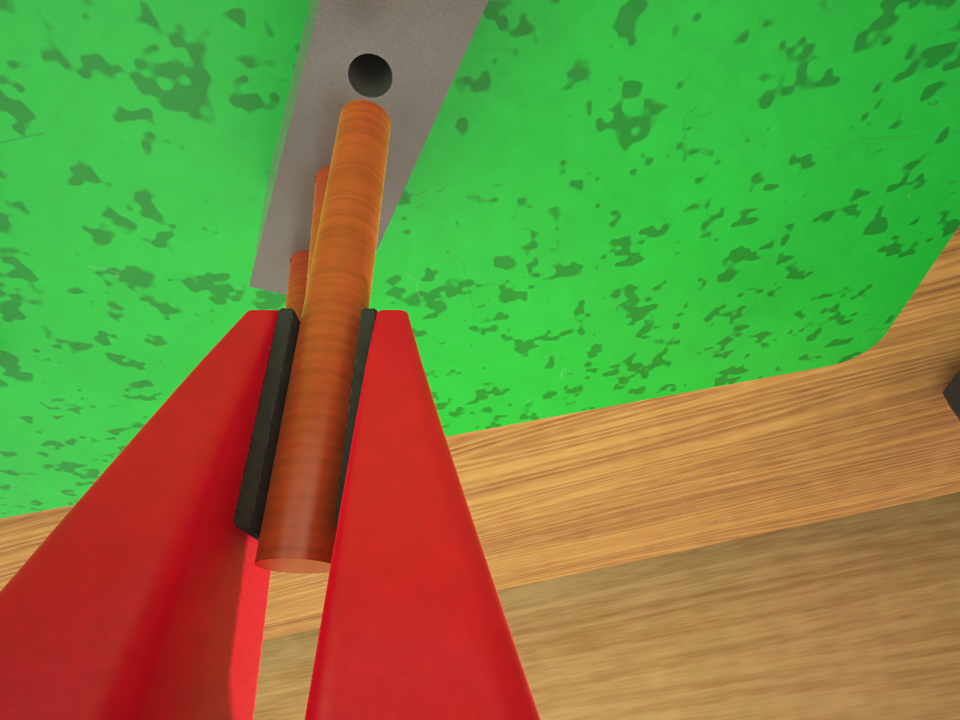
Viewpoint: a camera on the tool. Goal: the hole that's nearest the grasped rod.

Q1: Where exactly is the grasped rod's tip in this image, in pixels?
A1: (365, 122)
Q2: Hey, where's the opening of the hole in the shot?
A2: (370, 76)
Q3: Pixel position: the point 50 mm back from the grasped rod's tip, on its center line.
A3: (313, 461)
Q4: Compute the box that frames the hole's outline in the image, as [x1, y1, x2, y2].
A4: [348, 53, 392, 97]
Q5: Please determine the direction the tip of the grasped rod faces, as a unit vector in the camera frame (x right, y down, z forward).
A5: [0.00, -0.87, 0.50]
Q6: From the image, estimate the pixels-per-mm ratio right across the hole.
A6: 6.1
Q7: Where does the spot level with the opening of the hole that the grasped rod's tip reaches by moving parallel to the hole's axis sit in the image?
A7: (365, 55)
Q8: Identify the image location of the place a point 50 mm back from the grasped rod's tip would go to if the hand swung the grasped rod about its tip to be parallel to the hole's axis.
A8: (365, 428)
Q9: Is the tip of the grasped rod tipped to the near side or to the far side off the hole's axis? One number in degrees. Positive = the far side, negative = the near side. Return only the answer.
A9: -8
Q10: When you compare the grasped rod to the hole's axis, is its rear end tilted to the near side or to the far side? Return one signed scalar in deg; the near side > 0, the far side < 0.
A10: -8
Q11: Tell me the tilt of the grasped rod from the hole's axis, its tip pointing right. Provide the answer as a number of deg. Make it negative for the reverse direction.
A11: +6
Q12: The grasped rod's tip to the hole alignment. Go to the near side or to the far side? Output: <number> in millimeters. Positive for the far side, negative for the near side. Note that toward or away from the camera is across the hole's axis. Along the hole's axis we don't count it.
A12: +3.4
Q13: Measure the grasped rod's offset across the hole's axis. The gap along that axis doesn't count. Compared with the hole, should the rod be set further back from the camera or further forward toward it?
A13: Further back
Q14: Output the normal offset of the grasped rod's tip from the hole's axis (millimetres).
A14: 3.4 mm
